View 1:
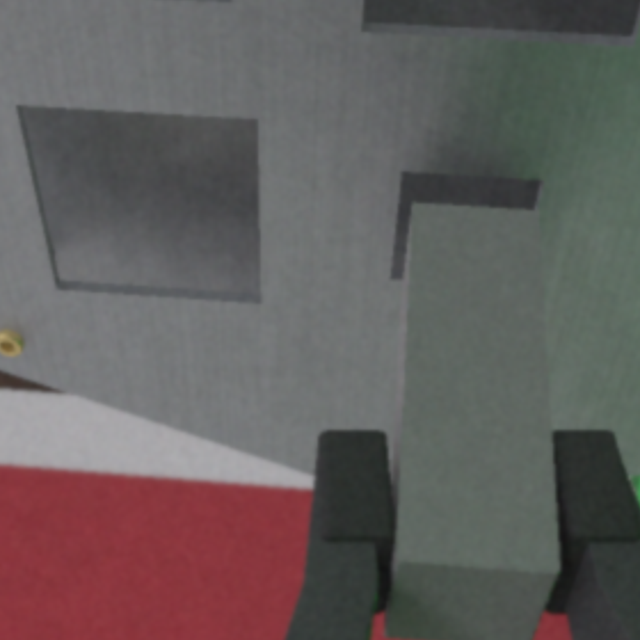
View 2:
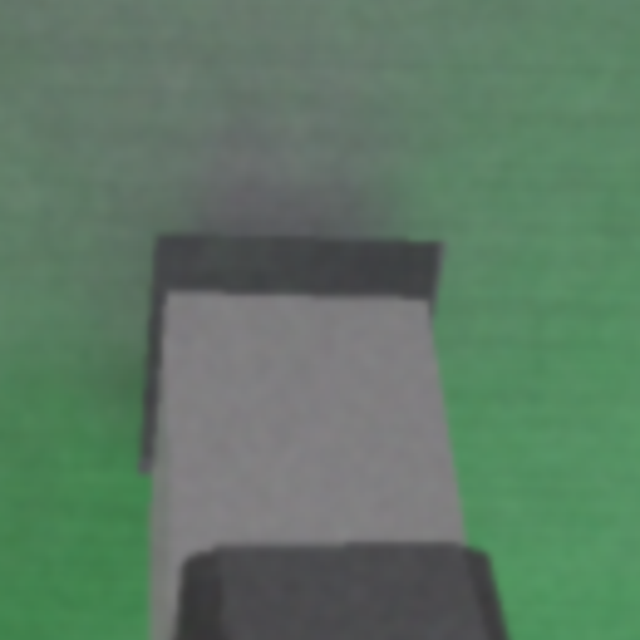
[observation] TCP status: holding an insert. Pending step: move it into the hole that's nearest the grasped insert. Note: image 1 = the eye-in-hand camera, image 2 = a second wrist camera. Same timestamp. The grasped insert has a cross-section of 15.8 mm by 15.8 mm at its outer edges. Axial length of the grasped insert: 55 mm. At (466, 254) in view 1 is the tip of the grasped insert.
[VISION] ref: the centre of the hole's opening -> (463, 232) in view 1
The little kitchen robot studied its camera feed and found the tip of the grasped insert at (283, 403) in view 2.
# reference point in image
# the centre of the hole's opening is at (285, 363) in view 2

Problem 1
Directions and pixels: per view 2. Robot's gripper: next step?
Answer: It's lined up and straight, so guide it straight in.
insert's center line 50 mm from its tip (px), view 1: (466, 570)
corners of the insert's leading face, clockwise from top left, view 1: (412, 200), (538, 208), (516, 303), (401, 295)
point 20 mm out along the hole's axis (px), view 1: (462, 338)
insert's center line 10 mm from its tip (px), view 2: (289, 494)
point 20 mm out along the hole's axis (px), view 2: (299, 546)
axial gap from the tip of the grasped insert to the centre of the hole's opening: 4 mm
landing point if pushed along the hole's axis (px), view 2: (280, 370)
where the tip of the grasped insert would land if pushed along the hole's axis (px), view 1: (466, 234)
